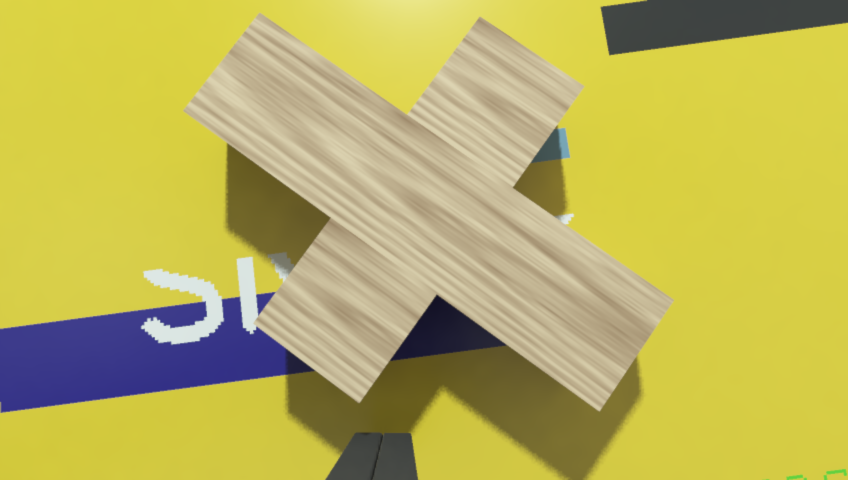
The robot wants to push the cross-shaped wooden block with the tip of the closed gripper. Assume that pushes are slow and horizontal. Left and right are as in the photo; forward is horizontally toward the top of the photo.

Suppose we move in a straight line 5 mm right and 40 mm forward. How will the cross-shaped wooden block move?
It slides, and turns clockwise by about 10° (seen from above).

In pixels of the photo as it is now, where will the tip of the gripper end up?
[408, 263]

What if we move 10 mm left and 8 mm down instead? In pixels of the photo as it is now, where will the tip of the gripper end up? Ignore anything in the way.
[341, 442]

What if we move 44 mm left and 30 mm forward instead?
[181, 311]
